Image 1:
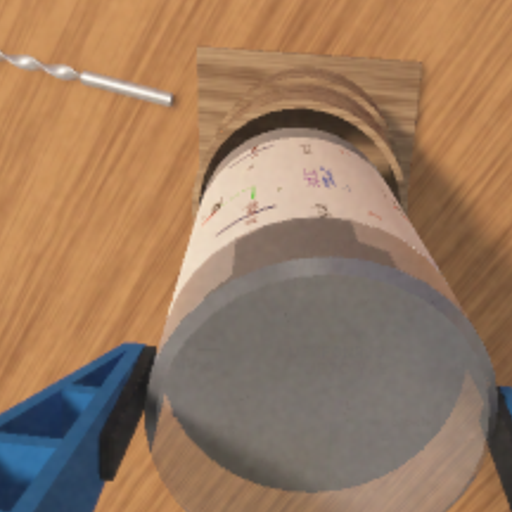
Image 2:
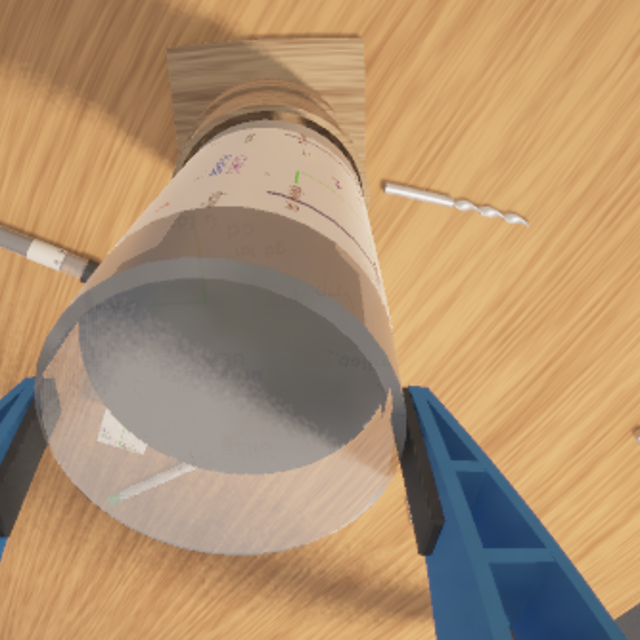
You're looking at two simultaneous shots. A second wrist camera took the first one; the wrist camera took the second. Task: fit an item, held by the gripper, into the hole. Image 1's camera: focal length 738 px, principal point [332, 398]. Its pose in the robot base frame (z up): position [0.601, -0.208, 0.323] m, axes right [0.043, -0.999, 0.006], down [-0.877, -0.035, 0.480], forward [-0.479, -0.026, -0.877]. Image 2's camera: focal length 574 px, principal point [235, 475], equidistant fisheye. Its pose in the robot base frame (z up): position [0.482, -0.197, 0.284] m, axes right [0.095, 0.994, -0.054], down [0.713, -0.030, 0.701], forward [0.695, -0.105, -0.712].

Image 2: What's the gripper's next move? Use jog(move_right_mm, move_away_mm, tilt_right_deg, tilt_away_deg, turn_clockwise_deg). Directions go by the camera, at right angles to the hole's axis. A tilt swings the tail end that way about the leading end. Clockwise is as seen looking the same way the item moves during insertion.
jog(-0.4, 1.2, 4, 0, 0)
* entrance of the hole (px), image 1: [300, 215]
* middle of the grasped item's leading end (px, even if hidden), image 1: [297, 228]
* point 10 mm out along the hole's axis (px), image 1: [299, 224]
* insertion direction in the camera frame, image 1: [-0.01, -0.48, 0.88]
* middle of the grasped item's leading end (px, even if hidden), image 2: [271, 206]
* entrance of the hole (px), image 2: [269, 200]
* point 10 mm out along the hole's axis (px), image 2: [269, 209]
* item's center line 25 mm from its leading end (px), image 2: [264, 231]
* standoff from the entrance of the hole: 10.2 mm
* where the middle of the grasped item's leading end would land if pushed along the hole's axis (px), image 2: [271, 197]
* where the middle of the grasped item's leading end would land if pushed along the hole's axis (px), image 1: [298, 219]
